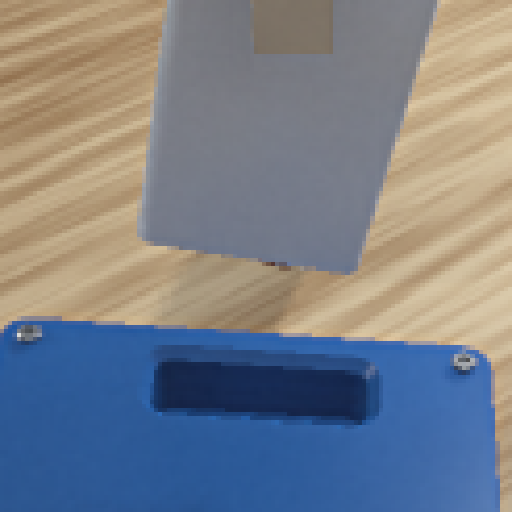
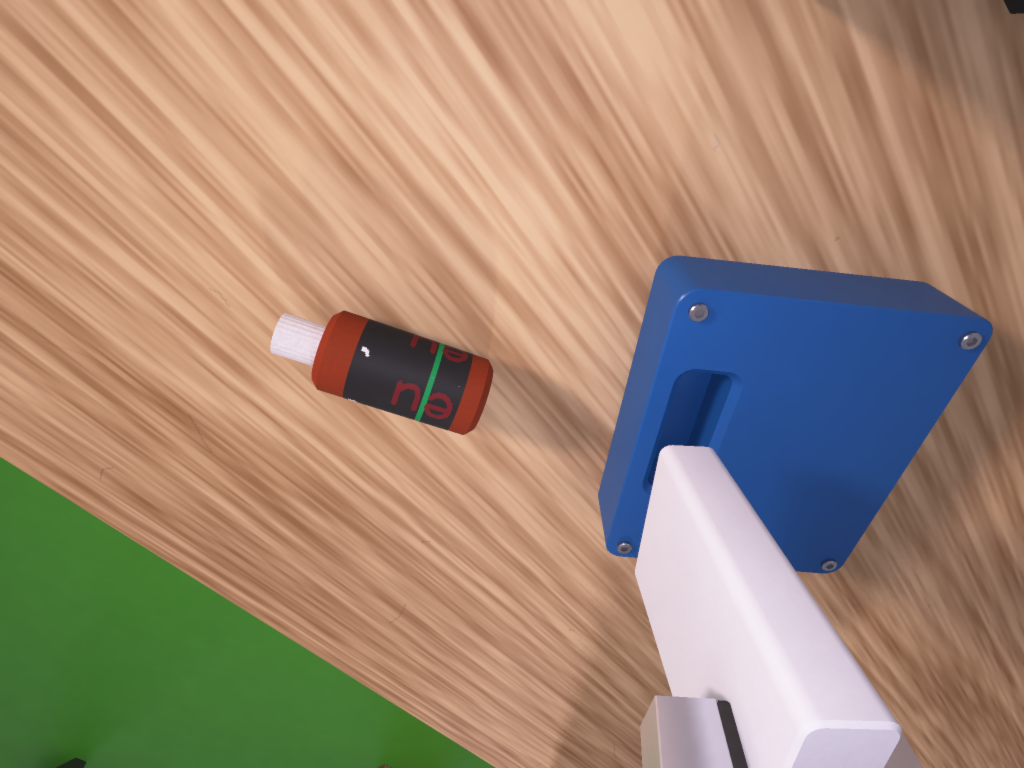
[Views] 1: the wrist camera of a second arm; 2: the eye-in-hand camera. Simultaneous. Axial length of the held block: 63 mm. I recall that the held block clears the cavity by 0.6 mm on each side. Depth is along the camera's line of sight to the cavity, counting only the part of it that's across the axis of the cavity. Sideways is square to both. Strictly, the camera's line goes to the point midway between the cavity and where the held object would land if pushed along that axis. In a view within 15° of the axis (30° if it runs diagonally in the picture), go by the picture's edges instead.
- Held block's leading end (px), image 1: (248, 236)
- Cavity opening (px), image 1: (260, 384)
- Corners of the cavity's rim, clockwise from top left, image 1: (156, 351), (369, 365), (368, 419), (148, 404)
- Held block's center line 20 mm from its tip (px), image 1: (269, 142)
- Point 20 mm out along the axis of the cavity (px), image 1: (264, 301)
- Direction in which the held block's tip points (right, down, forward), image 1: [-0.18, 0.58, 0.79]
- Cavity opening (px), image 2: (689, 438)
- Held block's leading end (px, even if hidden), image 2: (672, 515)
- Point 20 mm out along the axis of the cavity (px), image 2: (710, 491)
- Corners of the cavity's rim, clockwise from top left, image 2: (684, 374), (738, 380), (693, 494), (647, 490)
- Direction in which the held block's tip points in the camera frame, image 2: [-0.02, -0.42, 0.91]
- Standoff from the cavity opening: 26 mm
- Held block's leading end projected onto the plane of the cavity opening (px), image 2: (650, 445)
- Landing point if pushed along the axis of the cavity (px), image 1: (245, 345)

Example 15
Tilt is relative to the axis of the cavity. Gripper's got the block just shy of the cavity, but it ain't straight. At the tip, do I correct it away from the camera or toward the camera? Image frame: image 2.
Toward

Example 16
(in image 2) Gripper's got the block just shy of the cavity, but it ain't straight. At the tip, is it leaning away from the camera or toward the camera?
Away

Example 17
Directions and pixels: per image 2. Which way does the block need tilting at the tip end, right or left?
Right

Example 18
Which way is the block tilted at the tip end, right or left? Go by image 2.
Left

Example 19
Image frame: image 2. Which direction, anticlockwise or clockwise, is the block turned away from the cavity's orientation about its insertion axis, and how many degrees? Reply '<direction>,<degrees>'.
anticlockwise,2
